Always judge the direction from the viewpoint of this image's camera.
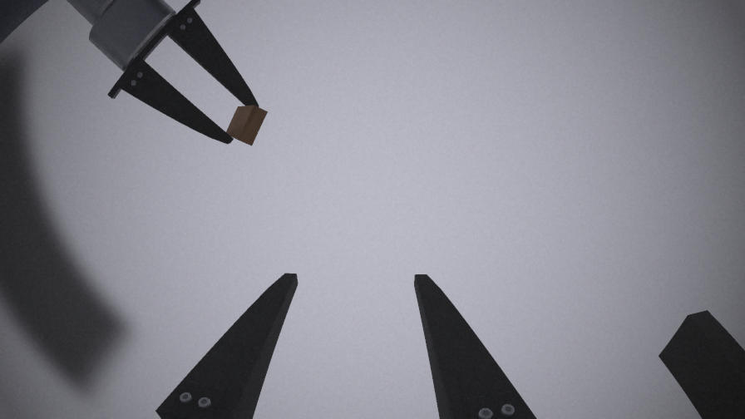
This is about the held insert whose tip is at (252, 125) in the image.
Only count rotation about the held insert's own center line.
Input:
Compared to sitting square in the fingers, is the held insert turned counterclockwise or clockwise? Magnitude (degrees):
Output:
Counterclockwise, 16°
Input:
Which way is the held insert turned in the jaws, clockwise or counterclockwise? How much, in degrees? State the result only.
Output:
Counterclockwise, 16°
